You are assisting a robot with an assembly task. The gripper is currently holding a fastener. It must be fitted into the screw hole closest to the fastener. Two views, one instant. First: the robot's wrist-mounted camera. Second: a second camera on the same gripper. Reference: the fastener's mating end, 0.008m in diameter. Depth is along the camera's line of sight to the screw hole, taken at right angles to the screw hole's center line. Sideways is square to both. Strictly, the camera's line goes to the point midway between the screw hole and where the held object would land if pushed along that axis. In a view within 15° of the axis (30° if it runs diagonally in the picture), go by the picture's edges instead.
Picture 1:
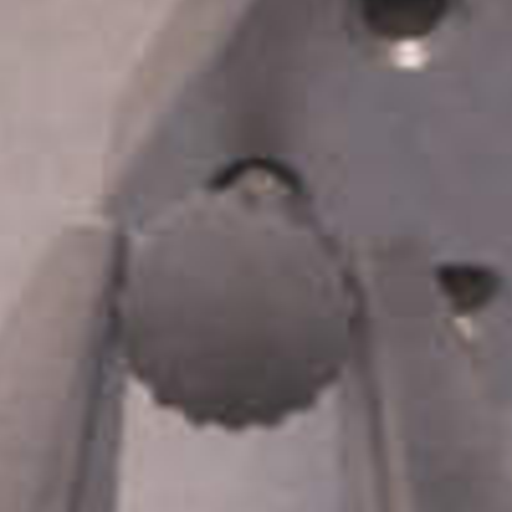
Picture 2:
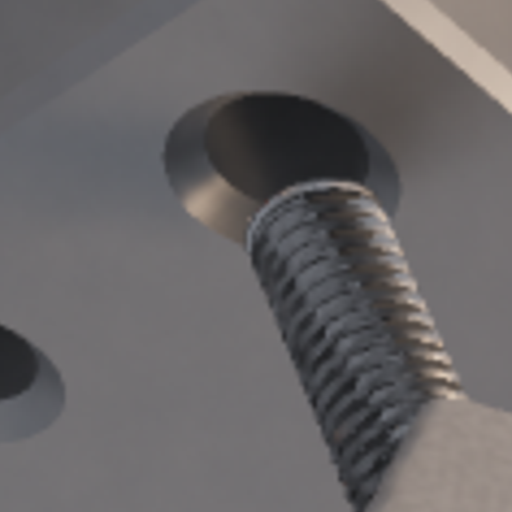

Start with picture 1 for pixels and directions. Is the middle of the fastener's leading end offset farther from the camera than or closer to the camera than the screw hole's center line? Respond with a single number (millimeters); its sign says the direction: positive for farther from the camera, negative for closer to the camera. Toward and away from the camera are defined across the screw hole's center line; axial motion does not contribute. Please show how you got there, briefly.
Picture 1: tip at x=258, y=203, screw hole at x=257, y=202
Picture 2: tip at x=313, y=223, screw hole at x=283, y=177
Let g be the gap along the axis, d the offset away from picture 1's camera, and s the offset to the right in picture 1
s ≈ 0.1 mm
In picture 1 it looks 0.1 mm out along the axis: 0.62 g + 0.79 d = 0.1
In picture 2 it looks 2.0 mm across the axis (right is positive): -0.99 d - 0.1 s = 2.0
Solving: g = 2.7 mm, d = -2.0 mm
Final answer: -2.0
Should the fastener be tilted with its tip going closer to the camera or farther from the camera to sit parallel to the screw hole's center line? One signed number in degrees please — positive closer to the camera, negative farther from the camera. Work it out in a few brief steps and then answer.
If it were straight, the fastener would be seen about 38° from end-on
It's seen about 14° from end-on
Its back end leans 38 - 14 = 24° closer to the camera, so its tip points farther from the camera
Final answer: +24
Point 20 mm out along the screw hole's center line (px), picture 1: x=253, y=326
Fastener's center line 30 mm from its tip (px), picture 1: x=241, y=285
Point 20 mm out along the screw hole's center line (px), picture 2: x=234, y=457
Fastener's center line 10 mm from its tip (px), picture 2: x=372, y=363
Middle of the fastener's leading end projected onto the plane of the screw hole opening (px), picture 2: x=318, y=189
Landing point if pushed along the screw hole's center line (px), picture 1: x=258, y=188
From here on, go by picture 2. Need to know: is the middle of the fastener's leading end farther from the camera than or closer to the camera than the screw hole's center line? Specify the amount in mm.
Farther, 0.3 mm
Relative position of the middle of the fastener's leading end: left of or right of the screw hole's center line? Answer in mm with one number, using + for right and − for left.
+2.0
